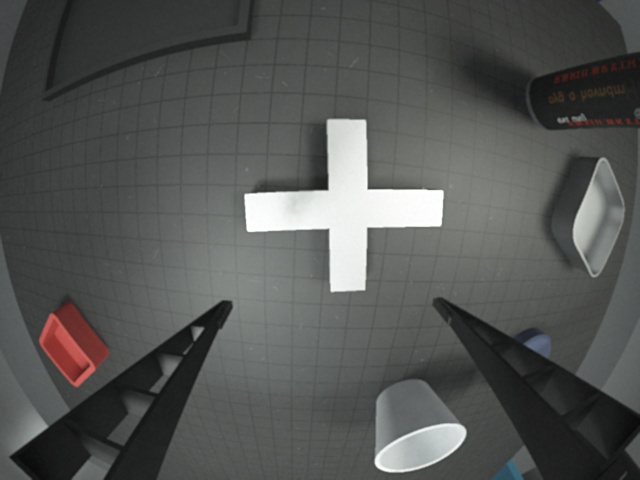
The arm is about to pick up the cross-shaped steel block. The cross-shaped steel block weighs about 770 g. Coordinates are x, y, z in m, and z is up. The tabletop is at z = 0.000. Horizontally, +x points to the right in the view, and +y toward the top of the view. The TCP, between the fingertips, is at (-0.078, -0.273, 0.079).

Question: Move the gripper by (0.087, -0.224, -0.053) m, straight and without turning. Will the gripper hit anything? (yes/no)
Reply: yes

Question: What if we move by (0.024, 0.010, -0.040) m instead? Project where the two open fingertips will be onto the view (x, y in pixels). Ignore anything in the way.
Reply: (289, 257) and (442, 255)

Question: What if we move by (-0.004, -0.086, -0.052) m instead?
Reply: (261, 365) and (382, 363)

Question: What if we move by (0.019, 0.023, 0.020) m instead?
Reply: (260, 277) and (495, 271)

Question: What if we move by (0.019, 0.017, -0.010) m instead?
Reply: (271, 264) and (459, 261)

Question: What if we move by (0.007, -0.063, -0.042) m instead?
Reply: (271, 350) and (403, 347)

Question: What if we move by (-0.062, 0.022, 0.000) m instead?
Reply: (122, 259) and (304, 263)

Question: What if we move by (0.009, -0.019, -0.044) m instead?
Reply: (268, 298) and (414, 295)

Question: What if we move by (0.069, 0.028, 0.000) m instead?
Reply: (383, 247) and (537, 245)
